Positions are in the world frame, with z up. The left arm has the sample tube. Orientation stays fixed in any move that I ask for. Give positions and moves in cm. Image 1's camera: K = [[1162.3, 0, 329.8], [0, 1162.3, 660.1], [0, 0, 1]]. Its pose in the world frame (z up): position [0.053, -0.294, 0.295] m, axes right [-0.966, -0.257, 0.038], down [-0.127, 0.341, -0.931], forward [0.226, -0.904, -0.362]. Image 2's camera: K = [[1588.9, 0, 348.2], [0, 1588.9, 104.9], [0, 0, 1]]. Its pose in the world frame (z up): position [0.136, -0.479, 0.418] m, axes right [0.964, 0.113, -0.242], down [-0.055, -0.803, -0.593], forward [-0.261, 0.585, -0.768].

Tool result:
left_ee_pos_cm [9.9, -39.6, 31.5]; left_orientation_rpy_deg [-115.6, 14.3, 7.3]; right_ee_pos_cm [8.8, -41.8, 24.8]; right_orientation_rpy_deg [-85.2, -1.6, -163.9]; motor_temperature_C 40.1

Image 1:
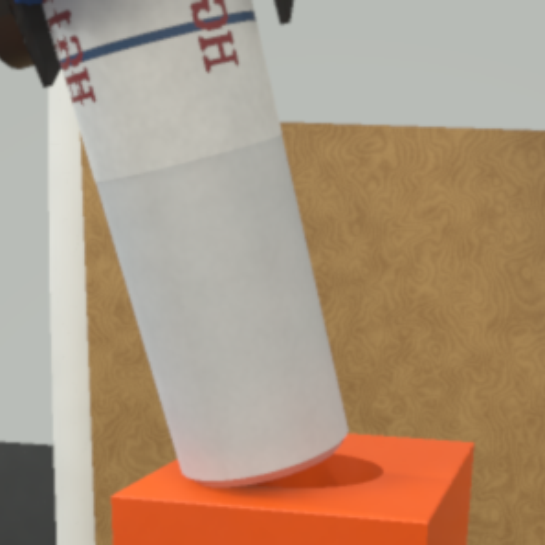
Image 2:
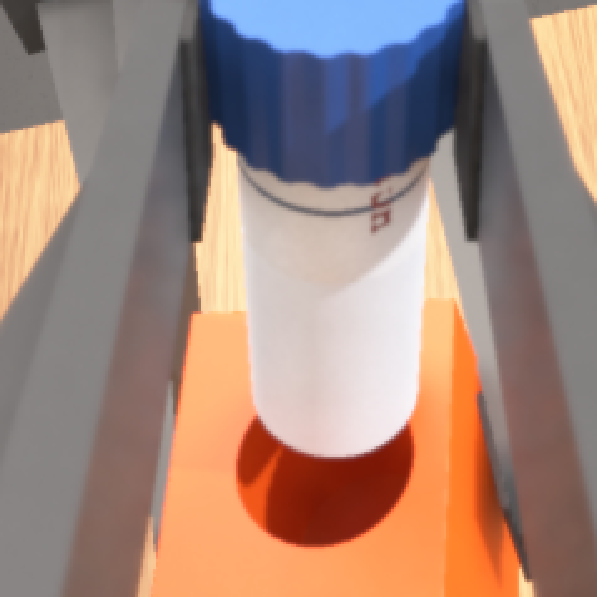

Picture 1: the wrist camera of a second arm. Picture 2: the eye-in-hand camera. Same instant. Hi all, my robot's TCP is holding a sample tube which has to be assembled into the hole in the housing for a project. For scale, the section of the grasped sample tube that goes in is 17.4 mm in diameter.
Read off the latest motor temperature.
40.1 C
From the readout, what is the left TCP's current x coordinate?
9.9 cm
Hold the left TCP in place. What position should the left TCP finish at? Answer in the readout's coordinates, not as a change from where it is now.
[9.9, -39.6, 31.5]
